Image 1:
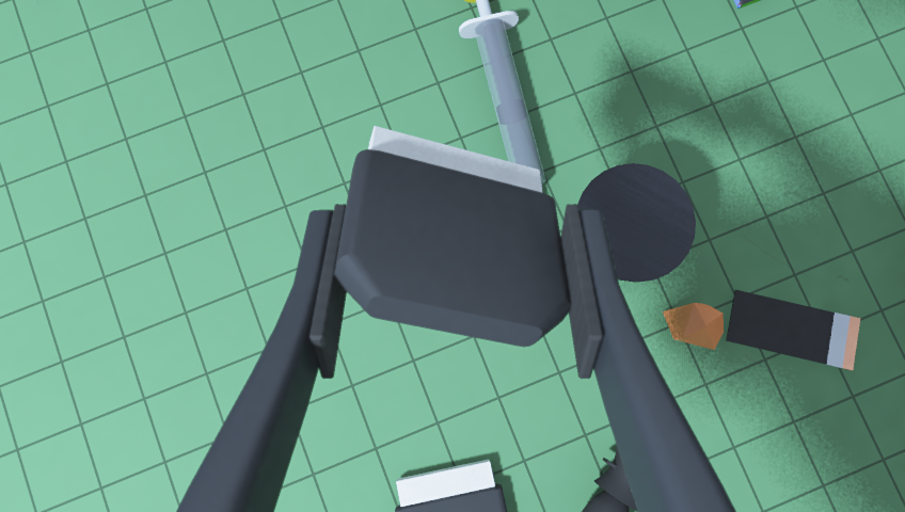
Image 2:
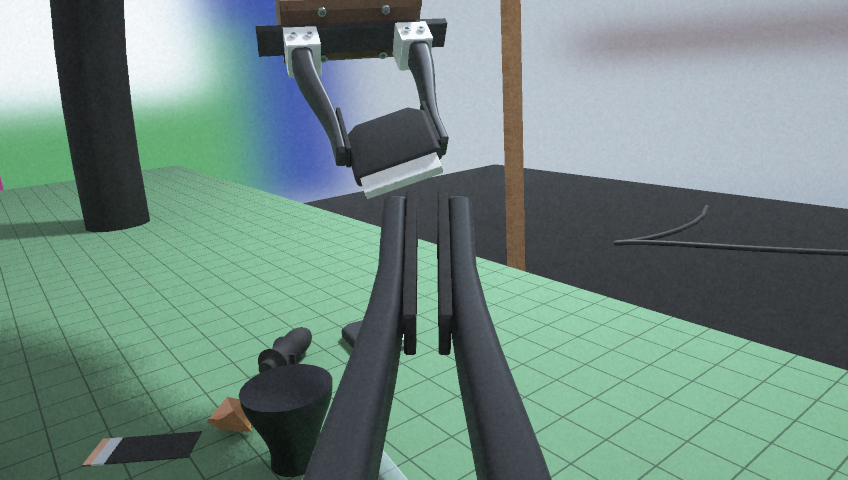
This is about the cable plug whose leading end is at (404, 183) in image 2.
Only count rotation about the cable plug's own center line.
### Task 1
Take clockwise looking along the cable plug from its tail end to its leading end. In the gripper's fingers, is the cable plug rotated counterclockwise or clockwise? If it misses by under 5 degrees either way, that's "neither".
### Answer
clockwise

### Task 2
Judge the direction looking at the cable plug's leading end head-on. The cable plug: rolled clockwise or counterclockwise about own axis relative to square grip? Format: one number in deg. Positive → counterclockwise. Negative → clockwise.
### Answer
18

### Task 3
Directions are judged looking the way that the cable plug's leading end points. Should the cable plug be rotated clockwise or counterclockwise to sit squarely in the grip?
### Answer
counterclockwise

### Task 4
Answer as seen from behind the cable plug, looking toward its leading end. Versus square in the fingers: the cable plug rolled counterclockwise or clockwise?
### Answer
clockwise
